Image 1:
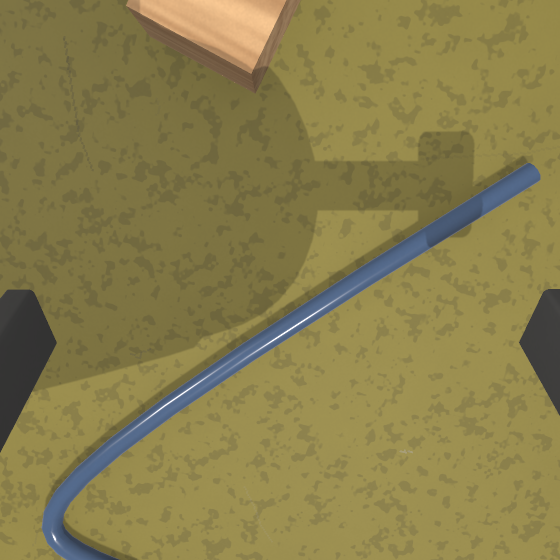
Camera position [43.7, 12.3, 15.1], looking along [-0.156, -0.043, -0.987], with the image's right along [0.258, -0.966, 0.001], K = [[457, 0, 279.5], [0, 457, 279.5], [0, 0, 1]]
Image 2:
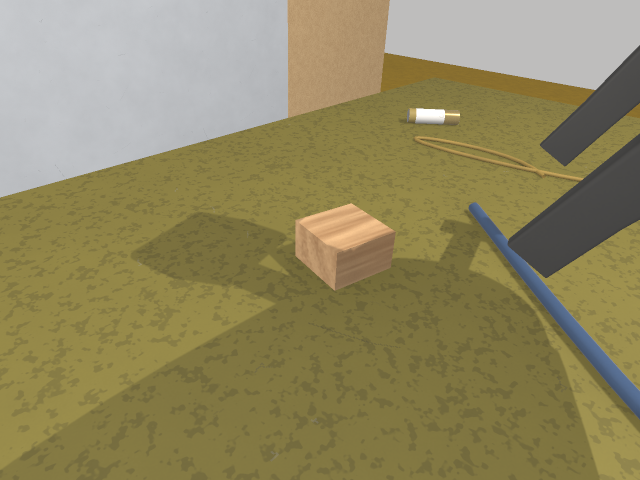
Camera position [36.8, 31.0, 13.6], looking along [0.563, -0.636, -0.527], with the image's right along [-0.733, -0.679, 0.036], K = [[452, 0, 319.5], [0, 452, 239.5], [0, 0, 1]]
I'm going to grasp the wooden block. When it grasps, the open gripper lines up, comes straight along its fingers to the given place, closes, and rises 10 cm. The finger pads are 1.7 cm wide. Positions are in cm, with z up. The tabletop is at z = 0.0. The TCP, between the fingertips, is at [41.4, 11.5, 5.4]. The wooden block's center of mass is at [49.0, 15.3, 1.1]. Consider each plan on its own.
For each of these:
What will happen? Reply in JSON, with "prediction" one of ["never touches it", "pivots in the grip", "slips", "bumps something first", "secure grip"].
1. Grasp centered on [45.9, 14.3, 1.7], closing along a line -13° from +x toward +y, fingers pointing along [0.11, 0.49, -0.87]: {"prediction": "slips"}
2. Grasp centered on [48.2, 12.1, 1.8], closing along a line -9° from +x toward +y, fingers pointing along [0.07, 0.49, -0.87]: {"prediction": "never touches it"}
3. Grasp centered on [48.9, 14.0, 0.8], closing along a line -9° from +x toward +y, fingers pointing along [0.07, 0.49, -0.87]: {"prediction": "secure grip"}
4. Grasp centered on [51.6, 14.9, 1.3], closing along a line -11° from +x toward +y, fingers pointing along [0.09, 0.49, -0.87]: {"prediction": "secure grip"}
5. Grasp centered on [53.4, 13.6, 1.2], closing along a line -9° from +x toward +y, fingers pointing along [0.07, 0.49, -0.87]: {"prediction": "bumps something first"}
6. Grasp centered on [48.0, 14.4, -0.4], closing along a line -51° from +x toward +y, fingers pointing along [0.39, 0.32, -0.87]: {"prediction": "bumps something first"}
